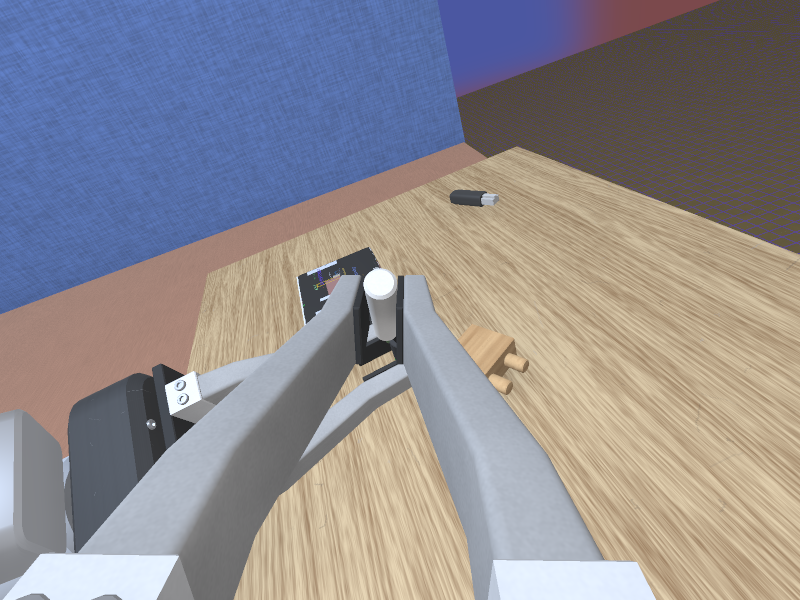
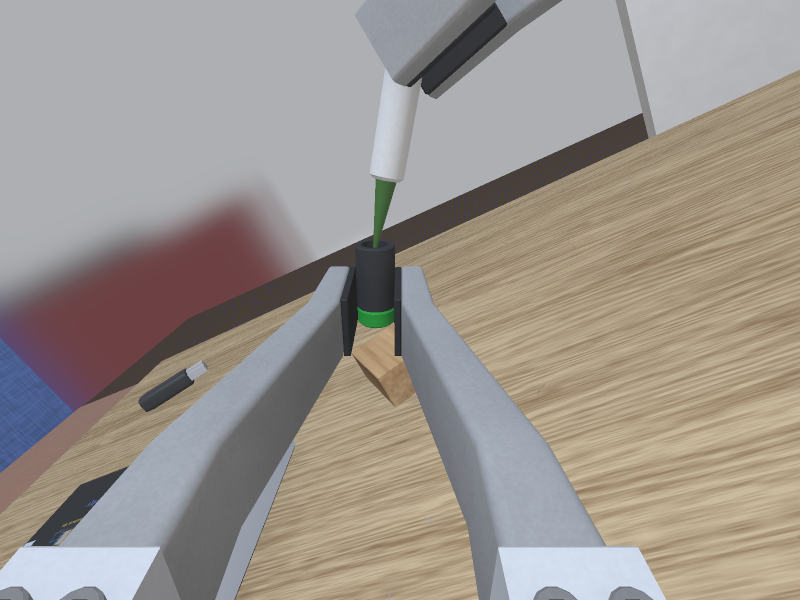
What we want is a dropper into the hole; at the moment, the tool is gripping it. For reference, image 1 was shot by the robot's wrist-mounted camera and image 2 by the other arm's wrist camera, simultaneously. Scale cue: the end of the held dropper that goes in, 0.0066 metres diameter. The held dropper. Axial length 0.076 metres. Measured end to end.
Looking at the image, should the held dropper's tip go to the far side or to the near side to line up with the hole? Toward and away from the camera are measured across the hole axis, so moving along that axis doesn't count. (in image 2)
far side
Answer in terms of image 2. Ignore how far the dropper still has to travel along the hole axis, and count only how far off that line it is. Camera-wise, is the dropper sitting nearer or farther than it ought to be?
nearer
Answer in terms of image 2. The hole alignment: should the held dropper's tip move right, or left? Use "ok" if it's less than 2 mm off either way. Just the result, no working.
ok
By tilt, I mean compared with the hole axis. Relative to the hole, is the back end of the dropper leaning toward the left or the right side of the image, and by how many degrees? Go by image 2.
Toward the right side, 10 degrees
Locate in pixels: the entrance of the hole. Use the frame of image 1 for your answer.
(401, 335)
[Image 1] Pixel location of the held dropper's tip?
(388, 341)
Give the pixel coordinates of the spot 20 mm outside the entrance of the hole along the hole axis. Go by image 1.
(396, 317)
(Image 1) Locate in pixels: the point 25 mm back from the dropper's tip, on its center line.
(386, 327)
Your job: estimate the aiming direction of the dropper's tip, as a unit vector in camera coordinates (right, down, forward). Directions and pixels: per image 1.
[0.01, 0.34, 0.94]
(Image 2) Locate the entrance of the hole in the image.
(374, 244)
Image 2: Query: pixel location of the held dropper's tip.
(375, 247)
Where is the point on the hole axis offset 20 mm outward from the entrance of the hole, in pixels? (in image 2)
(373, 184)
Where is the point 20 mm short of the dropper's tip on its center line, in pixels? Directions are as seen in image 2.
(385, 185)
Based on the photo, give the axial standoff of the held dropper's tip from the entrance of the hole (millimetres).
1 mm
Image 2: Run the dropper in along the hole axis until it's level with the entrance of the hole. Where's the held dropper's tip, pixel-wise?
(375, 250)
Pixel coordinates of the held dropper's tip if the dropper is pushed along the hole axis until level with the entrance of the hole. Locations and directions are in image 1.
(388, 342)
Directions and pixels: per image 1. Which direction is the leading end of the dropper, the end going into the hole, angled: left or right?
left
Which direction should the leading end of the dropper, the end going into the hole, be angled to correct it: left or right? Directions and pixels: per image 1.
right
